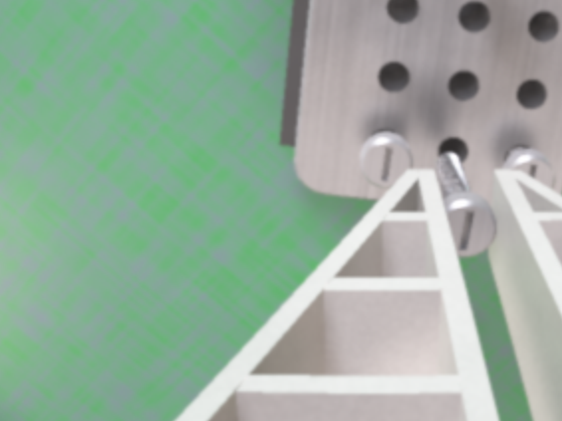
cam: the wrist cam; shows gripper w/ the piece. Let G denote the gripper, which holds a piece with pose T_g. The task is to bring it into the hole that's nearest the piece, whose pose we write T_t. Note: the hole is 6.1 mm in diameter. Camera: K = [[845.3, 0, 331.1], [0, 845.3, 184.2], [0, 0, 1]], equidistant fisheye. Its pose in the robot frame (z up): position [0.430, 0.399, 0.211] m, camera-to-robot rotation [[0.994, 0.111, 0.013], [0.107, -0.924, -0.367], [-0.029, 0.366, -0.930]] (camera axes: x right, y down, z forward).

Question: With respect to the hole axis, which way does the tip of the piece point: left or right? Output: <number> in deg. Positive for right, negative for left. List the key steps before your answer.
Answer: Tip at (447, 165)
20 mm back along its center line: (460, 208)
If it were straight, that would be at (460, 208)
The difference has a component of 0.0 px right
At about 6.22 px/mm, that's 0.0 / 6.22 = 0.0 mm
Its tail end leans asin(0.0 / 20) = 0° that way
So: 0
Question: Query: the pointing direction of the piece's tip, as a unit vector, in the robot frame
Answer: [0.00, 0.00, -1.00]
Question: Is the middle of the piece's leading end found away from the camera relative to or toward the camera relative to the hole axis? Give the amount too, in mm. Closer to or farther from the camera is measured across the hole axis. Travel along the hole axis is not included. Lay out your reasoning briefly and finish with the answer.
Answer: Tip at (447, 165), hole at (453, 151)
Gap along the axis ≈ 10.0 mm
Pushed straight in, it lands at (442, 147)
Its miss has a component of 7.1 px toward the camera
Scale that way ≈ 4.86 px/mm
Offset = 7.1 / 4.86 = 1.5 mm
So: toward, 1.5 mm
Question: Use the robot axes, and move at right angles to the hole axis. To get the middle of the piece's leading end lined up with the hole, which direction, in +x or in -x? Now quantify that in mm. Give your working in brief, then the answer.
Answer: Move right ≈ 1.7 mm, along [0.91, 0.42, 0.00]
Move away from the camera ≈ 1.5 mm, along [0.42, -0.91, 0.00]
x: 1.7 × 0.91 + 1.5 × 0.42 = 2.2 mm
So: +x, 2.2 mm
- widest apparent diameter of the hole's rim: 31 px
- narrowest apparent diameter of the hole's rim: 29 px
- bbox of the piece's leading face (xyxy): [434, 152, 461, 177]
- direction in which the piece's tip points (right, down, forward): [0.03, -0.37, 0.93]
